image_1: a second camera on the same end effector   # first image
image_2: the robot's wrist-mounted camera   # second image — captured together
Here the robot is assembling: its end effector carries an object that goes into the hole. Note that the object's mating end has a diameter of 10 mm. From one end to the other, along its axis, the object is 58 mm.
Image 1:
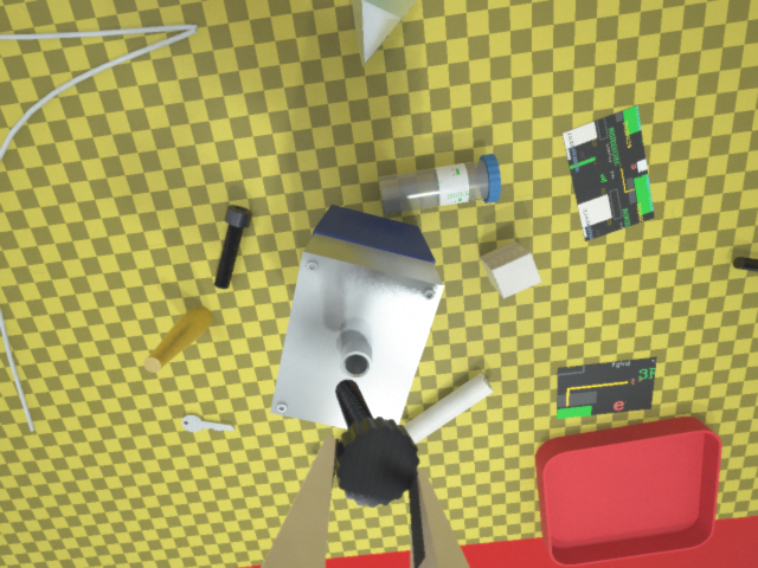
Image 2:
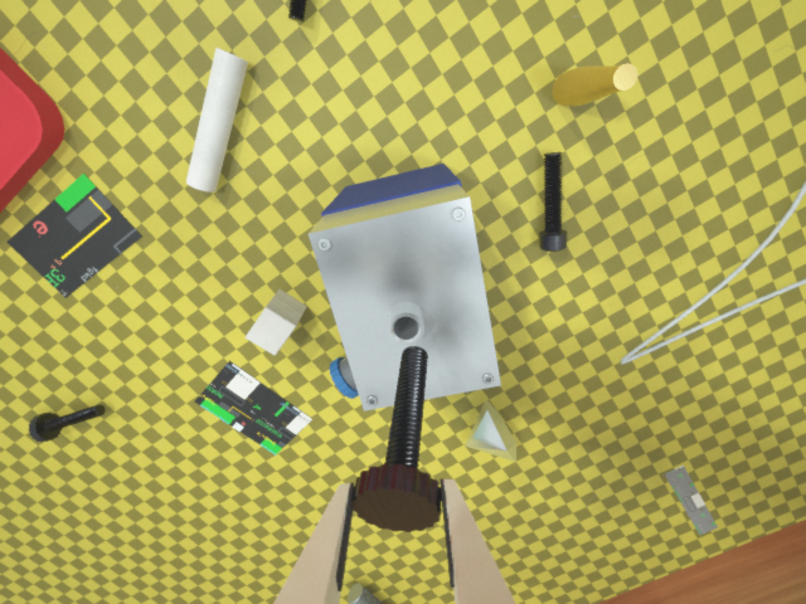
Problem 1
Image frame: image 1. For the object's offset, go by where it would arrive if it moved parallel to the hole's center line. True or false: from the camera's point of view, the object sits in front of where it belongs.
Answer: True
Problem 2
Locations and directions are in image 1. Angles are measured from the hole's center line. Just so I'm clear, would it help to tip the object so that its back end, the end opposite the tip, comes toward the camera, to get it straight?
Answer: No
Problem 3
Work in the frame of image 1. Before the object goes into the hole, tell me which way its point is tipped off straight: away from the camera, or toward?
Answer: Away
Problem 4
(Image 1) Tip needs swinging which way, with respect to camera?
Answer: Toward the camera.
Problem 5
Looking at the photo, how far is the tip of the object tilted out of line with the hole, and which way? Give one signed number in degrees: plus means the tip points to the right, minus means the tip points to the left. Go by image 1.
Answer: -12°
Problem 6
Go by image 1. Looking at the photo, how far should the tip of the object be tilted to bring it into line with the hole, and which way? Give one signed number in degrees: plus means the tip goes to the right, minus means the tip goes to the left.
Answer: 12°
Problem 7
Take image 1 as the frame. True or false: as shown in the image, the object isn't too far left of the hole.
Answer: False
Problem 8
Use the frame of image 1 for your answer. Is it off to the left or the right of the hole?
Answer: left
